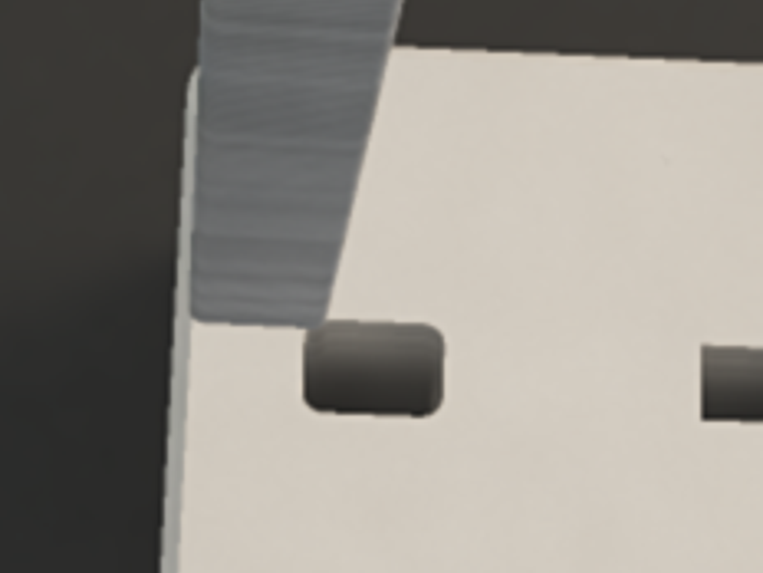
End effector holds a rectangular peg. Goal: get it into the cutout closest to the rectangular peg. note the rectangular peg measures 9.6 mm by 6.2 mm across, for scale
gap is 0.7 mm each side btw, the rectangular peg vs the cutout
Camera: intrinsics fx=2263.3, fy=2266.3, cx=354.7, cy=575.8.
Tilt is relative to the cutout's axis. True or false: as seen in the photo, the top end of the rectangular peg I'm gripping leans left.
False
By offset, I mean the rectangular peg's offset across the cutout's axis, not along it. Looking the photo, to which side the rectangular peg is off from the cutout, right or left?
Left
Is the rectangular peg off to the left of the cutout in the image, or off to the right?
It's off to the left.
